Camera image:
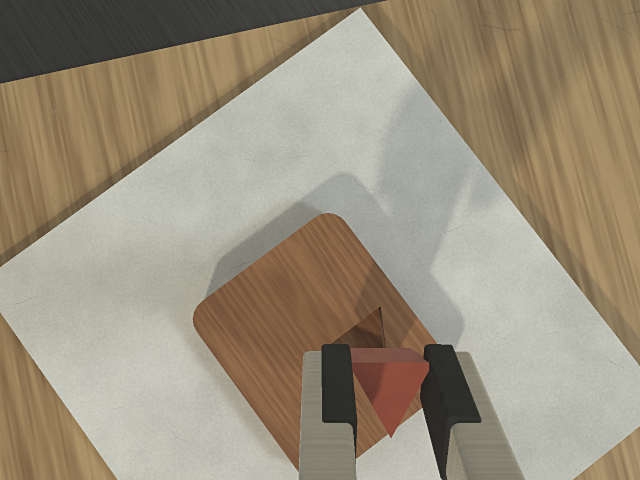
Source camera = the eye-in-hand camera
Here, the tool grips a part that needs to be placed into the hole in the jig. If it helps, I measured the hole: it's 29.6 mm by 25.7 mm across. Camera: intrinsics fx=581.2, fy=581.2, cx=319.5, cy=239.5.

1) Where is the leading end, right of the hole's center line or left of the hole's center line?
right

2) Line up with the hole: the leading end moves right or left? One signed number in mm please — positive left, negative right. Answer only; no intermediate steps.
4.0

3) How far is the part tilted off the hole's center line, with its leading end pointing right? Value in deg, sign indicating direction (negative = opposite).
0.0

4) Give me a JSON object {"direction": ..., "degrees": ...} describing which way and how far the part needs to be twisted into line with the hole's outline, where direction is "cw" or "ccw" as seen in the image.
{"direction": "ccw", "degrees": 37.0}

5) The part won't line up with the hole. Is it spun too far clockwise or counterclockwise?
It's spun 37.0° too far clockwise.

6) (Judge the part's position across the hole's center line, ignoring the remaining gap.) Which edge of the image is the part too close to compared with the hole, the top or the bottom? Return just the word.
bottom

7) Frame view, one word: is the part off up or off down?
down
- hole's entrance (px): x=362, y=349
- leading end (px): x=376, y=368
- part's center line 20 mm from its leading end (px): x=382, y=377
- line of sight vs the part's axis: 9.7°
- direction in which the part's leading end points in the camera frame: [-0.01, 0.08, 1.00]
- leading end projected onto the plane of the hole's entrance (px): x=373, y=365
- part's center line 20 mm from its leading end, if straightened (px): x=382, y=377
